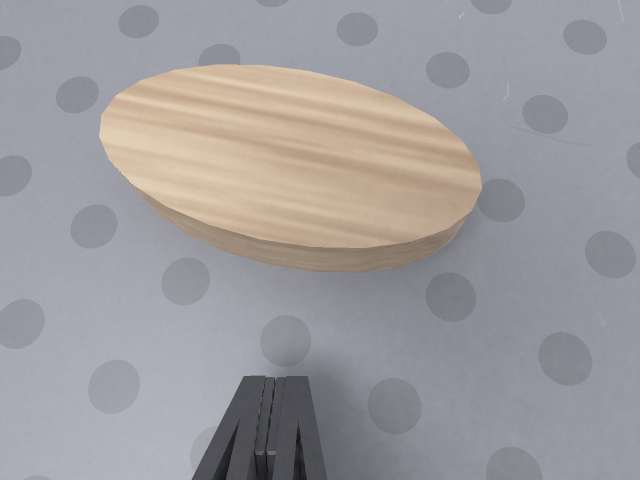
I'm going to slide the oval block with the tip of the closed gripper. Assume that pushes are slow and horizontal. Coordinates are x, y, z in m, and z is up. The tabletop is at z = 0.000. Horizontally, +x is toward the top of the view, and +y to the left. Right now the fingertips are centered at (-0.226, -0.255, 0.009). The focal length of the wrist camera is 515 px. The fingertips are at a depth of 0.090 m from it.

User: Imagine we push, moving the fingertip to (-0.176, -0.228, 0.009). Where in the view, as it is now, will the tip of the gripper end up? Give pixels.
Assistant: (155, 153)

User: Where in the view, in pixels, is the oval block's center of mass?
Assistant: (288, 169)

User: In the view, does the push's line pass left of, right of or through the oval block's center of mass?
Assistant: Left of it

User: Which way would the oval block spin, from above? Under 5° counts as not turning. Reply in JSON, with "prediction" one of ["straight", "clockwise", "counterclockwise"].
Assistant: {"prediction": "clockwise"}
